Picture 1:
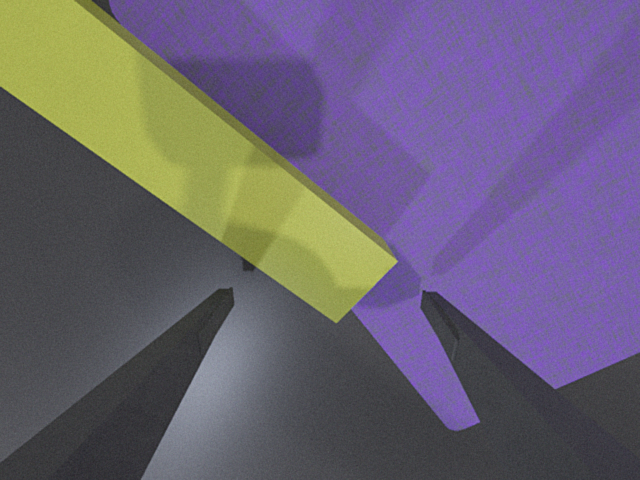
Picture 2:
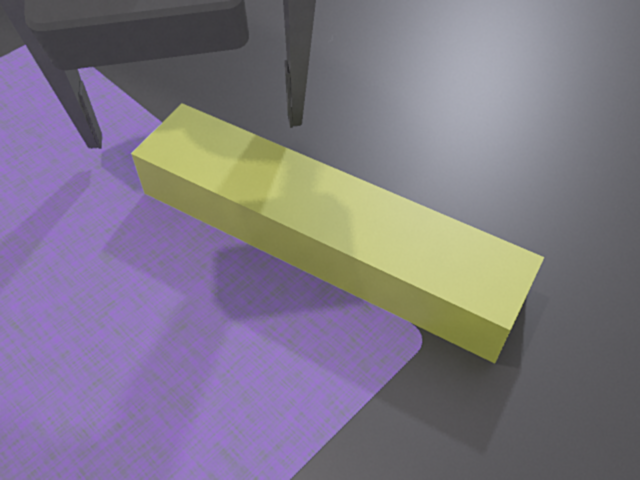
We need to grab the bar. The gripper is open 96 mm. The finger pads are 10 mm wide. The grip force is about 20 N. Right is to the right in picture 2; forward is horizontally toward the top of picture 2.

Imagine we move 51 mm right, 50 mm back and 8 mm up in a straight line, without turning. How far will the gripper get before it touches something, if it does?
About 32 mm
